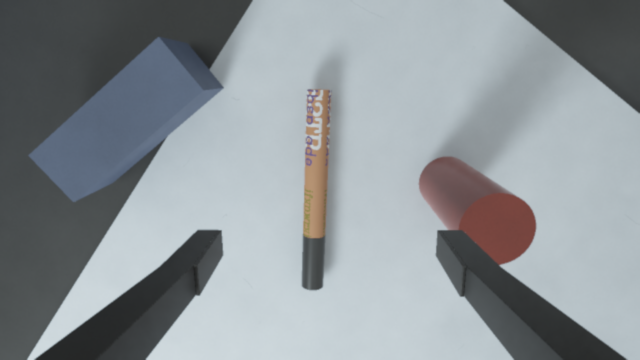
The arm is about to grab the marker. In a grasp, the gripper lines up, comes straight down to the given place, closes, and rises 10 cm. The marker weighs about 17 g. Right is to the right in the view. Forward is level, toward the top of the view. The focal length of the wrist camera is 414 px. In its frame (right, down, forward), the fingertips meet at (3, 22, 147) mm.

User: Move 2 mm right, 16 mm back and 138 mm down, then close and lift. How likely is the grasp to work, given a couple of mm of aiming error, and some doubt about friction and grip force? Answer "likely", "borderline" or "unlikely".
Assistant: borderline
